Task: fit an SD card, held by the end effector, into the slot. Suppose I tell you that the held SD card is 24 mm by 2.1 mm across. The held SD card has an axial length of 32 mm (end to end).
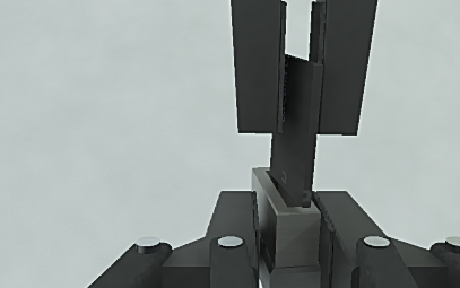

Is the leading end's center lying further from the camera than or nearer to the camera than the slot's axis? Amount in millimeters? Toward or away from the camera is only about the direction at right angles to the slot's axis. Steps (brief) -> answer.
Leading end at (288, 189), slot at (282, 186)
Gap along the axis ≈ 1.5 mm
Pushed straight in, it lands at (287, 195)
Its miss has a component of 8.0 px nearer to the camera
Scale that way ≈ 1.47 px/mm
Offset = 8.0 / 1.47 = 5.4 mm
Answer: 5.4 mm nearer
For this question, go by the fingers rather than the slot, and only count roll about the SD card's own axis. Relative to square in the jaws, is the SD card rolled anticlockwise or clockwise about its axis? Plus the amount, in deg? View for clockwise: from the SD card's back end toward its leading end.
16° anticlockwise
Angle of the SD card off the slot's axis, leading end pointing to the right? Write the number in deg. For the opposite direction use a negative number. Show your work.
Leading end at (288, 189)
30 mm back along its center line: (297, 67)
If it were straight, that would be at (293, 67)
The difference has a component of 3.6 px to the right
At about 4.38 px/mm, that's 3.6 / 4.38 = 0.8 mm
Its back end leans asin(0.8 / 30) = 2° that way, so its leading end points to the left
Answer: -2
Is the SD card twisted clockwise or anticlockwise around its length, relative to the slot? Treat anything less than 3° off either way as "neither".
anticlockwise
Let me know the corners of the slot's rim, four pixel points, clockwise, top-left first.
(265, 170), (278, 169), (303, 206), (287, 207)
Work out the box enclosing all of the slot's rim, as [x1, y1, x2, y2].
[265, 169, 303, 207]
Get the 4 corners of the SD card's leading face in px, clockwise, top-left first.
(269, 173), (276, 173), (310, 207), (302, 208)
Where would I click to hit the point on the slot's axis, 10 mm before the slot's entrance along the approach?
(284, 150)
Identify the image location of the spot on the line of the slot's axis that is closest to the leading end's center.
(282, 181)
